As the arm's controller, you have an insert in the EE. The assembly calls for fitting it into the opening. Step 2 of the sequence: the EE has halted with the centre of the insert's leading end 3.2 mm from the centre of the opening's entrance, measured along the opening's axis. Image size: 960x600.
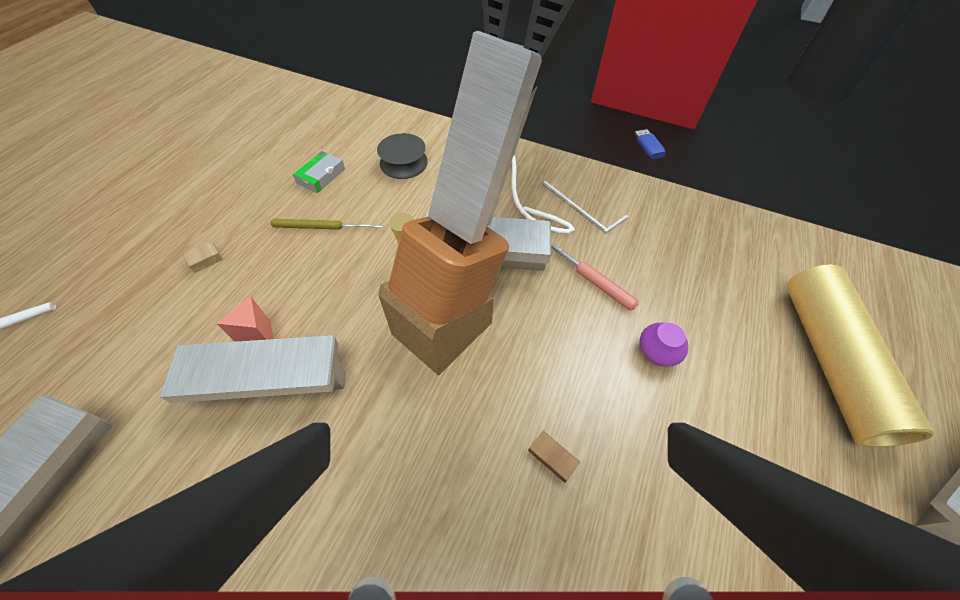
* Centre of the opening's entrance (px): x=461, y=233
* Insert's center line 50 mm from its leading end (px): x=490, y=145
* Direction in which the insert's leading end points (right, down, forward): [-0.29, 0.80, 0.53]
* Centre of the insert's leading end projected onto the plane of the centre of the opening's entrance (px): x=464, y=231
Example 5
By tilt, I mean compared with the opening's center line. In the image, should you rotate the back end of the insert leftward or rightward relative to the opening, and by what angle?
Rightward, 1.8°
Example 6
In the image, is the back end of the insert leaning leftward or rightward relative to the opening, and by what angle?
Leftward, 1.8°
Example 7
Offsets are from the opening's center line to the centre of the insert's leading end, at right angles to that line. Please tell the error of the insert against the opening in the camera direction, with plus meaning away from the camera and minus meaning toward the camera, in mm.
+4.6 mm
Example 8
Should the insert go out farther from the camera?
No
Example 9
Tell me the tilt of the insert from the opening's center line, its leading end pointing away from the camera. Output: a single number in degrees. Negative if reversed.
-1.3
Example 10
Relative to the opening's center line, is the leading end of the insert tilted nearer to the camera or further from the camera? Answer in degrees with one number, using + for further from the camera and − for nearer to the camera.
-1.3
